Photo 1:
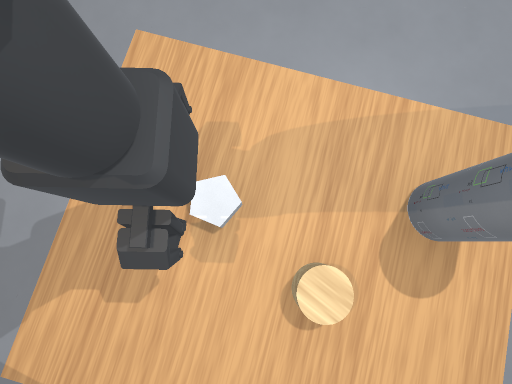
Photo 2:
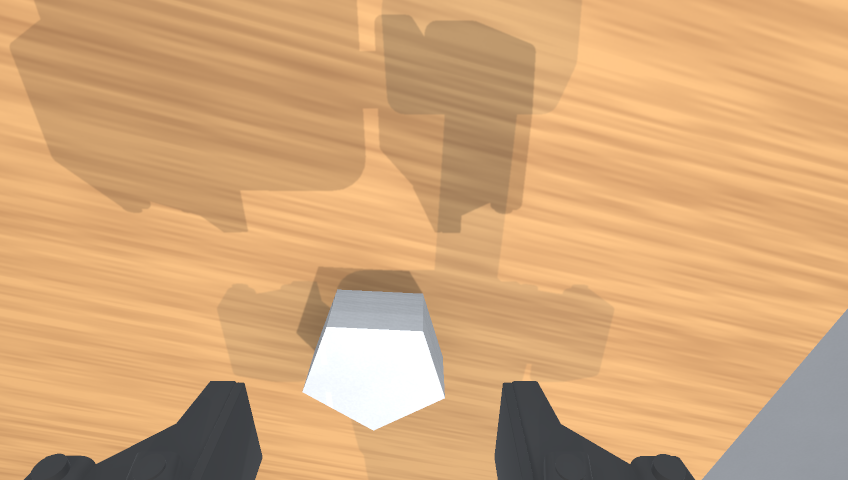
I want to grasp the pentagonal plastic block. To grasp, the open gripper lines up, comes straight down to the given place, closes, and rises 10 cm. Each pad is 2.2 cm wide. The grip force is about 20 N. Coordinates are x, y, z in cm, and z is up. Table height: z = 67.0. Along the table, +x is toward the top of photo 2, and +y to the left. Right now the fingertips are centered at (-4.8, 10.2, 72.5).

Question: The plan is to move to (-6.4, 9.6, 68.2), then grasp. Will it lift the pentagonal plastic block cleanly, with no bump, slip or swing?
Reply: No
